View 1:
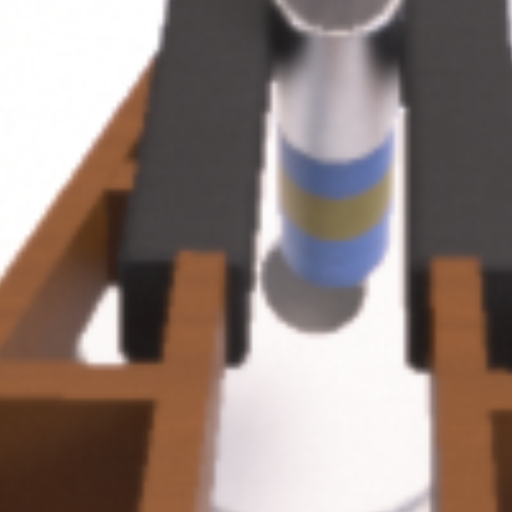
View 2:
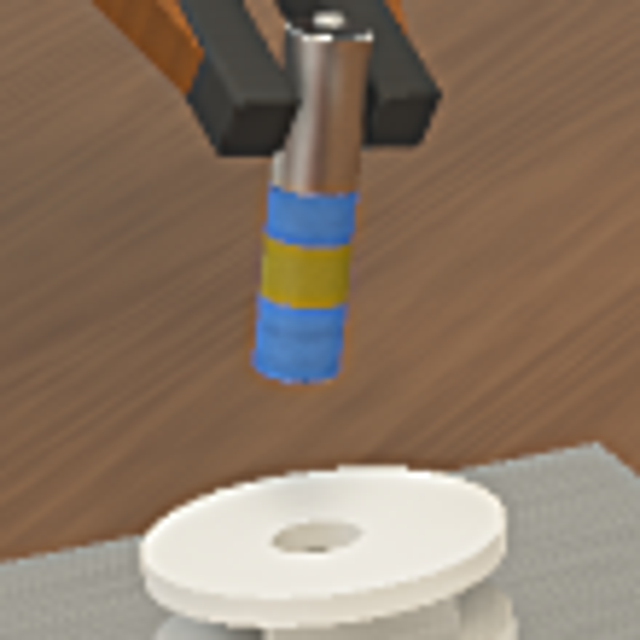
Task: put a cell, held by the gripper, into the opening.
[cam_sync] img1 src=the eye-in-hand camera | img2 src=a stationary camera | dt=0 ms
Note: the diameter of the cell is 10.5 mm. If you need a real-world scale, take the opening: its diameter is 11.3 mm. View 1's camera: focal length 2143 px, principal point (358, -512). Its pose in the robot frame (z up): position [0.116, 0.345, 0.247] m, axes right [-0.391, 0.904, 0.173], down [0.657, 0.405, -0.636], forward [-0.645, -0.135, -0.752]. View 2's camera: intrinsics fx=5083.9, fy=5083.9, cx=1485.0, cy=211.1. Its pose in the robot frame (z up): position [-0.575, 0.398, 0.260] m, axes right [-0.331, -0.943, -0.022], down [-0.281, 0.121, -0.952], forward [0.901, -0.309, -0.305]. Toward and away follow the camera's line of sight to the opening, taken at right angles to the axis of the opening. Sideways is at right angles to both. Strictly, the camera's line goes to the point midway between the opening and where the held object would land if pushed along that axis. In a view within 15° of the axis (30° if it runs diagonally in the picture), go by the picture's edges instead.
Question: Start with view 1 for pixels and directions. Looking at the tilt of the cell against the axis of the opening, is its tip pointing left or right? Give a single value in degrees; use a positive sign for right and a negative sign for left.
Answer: 10
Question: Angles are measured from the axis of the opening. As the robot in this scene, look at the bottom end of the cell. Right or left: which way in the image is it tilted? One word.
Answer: right
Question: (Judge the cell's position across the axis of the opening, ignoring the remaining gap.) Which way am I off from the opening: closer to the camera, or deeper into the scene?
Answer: Closer to the camera.
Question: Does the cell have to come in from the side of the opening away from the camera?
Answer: No
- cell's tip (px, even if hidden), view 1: (335, 234)
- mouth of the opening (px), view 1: (314, 278)
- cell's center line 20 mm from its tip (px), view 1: (336, 127)
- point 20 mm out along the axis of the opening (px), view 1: (348, 202)
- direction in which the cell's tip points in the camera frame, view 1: [-0.01, 0.70, 0.71]
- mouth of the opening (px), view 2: (316, 536)
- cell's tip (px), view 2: (296, 370)
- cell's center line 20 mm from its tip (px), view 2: (311, 215)
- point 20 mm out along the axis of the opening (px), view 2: (301, 385)
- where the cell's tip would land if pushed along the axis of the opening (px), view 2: (311, 527)
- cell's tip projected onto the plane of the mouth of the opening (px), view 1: (300, 312)
